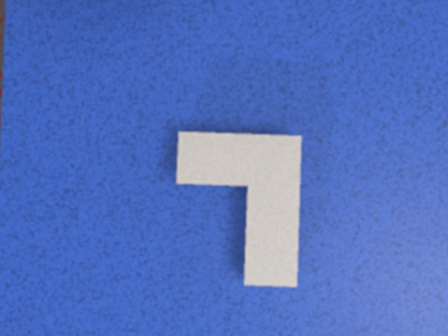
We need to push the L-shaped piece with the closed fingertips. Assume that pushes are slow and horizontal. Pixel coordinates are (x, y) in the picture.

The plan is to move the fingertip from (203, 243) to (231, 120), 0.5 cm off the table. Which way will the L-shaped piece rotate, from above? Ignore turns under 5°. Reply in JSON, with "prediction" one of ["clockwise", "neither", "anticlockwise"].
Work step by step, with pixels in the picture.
In the picture, it goes mostly up.
The center of mass is at (253, 192).
The push's line passes left of the center of mass.
Pushing up, left of the center of mass, turns it clockwise.
Answer: {"prediction": "clockwise"}
